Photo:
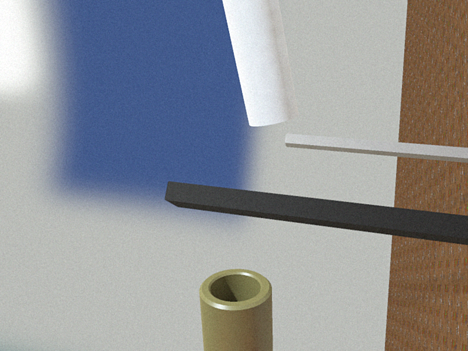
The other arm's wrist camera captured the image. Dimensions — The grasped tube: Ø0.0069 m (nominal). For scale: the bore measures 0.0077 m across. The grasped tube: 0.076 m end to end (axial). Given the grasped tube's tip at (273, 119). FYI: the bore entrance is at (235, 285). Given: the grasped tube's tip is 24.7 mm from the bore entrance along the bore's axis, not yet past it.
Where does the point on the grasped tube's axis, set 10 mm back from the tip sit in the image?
(259, 45)
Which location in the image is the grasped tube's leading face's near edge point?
(275, 123)
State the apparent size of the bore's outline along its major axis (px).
51 px
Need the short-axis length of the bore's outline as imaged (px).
28 px
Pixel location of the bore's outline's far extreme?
(236, 272)
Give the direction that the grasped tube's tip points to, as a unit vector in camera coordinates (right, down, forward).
[0.22, 0.93, 0.29]
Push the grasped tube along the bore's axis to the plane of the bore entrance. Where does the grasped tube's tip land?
(275, 277)
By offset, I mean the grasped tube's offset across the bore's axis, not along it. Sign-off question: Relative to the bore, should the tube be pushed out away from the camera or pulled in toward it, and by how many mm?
In toward the camera, 2 mm
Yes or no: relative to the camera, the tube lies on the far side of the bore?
Yes
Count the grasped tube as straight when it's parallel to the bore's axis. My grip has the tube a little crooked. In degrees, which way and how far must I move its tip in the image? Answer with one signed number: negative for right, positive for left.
10°
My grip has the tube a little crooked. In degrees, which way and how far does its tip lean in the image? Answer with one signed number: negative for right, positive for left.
-10°
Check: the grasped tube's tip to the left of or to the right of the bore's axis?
right
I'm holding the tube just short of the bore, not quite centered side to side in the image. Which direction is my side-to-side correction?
Leftward.
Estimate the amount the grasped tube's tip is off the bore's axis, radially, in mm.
7 mm
